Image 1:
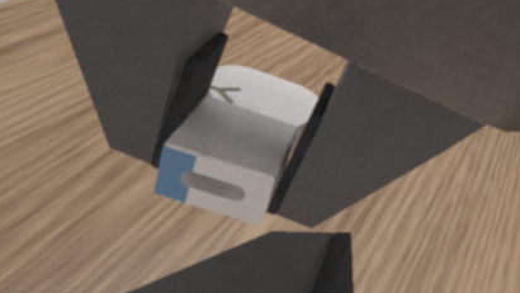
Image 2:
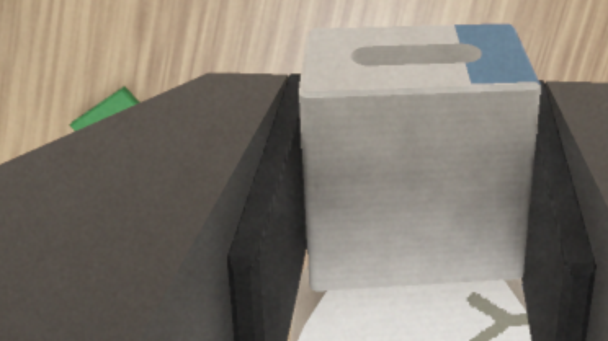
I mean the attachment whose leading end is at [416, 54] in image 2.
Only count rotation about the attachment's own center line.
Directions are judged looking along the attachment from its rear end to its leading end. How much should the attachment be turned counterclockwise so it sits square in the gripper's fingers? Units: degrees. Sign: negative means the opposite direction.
+5

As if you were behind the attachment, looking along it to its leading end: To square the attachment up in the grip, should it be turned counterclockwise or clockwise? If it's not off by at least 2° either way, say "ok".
counterclockwise

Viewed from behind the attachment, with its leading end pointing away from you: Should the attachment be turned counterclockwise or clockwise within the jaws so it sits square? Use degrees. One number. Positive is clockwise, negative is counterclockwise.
-5

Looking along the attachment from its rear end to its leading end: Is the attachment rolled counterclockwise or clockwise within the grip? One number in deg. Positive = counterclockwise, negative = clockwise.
-5
